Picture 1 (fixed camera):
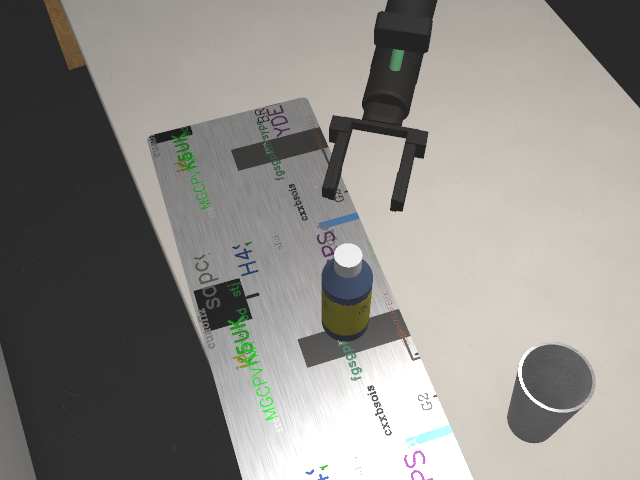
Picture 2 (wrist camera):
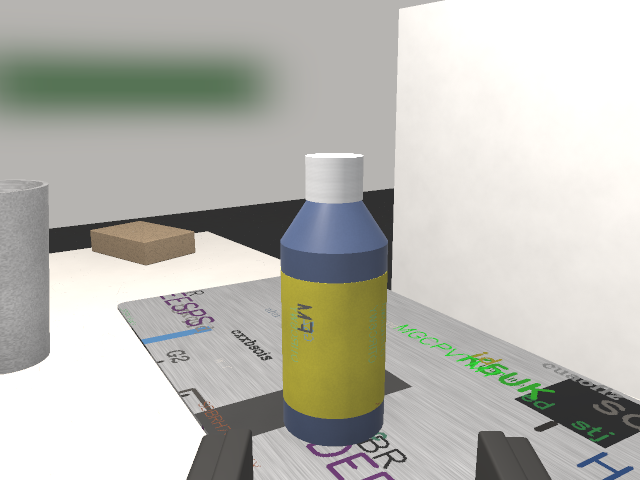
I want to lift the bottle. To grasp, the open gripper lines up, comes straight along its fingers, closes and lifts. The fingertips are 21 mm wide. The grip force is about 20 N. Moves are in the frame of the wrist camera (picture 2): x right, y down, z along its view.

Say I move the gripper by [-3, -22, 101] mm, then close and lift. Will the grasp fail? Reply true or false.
true

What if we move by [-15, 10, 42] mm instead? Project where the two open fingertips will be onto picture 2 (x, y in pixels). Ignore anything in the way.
[225, 448] and [404, 450]

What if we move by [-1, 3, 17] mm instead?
[256, 454] and [459, 456]

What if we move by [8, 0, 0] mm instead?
[281, 464] and [504, 466]
